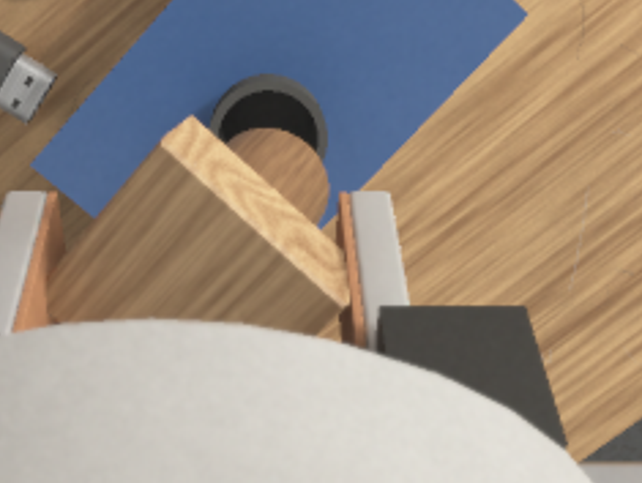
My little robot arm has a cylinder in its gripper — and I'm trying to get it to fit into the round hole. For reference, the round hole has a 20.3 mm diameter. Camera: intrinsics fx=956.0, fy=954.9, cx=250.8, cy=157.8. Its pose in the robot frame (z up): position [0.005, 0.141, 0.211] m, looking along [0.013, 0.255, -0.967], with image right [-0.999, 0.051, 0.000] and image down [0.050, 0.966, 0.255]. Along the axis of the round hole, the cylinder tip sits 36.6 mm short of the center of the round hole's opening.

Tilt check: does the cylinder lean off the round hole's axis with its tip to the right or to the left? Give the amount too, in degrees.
15° right
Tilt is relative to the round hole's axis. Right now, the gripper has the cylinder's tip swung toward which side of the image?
Right
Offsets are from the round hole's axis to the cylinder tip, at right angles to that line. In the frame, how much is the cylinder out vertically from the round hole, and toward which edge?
1 mm, toward the top edge
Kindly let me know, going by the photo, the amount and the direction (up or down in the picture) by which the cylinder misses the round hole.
Up, 1 mm
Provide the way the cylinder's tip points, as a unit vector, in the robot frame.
[-0.26, -0.02, -0.97]
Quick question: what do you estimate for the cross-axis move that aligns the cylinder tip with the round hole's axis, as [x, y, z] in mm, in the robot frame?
[-0.4, 1.0, 0.0]
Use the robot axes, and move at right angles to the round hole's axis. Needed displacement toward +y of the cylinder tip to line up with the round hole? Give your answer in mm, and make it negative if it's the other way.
1
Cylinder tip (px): x=269, y=186
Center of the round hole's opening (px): x=268, y=139
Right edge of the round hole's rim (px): x=318, y=139
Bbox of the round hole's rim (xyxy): [218, 90, 318, 187]
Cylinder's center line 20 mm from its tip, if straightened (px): x=271, y=225
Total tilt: 15°
